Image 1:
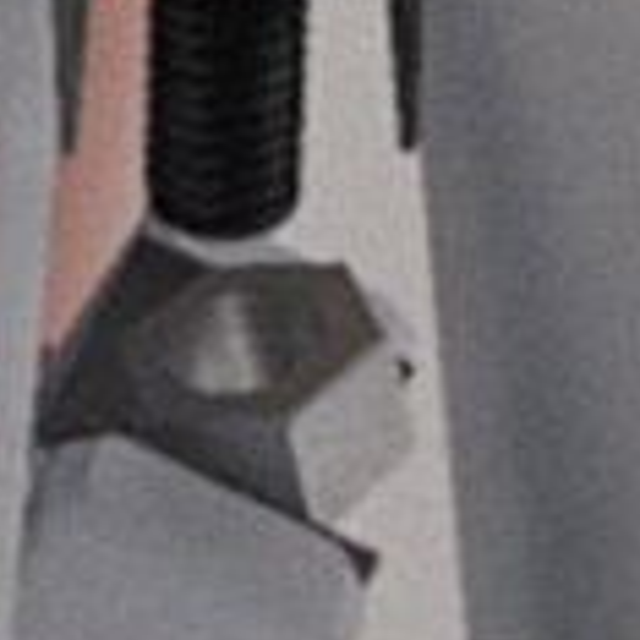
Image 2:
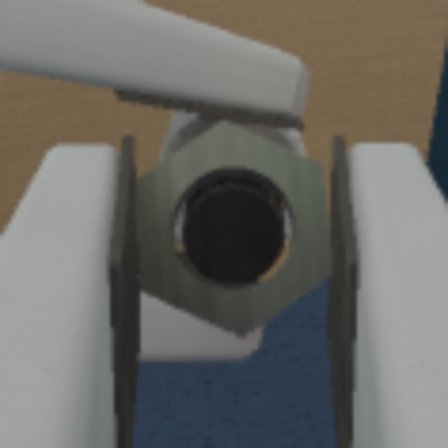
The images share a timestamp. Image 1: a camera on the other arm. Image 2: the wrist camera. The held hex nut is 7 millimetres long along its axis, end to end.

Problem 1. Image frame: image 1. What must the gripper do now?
Tilt the held hex nut's back end 14 deg to the left and 3 deg further from the camera, pivoting on its leading end. Move the held hex nut 1.5 mm to the left. Then guide it straight on.
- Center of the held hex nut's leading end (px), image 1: (248, 337)
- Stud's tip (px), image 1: (222, 198)
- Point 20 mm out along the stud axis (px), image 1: (211, 529)
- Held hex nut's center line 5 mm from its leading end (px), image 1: (269, 421)
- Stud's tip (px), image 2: (233, 235)
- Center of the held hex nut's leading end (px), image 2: (233, 234)
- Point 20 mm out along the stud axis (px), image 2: (234, 292)
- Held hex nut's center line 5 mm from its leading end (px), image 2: (233, 229)
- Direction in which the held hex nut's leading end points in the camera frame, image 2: [-0.05, 0.16, 0.99]
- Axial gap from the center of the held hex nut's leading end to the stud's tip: 7.9 mm
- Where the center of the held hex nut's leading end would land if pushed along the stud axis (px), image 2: (233, 215)
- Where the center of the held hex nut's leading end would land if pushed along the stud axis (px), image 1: (253, 202)
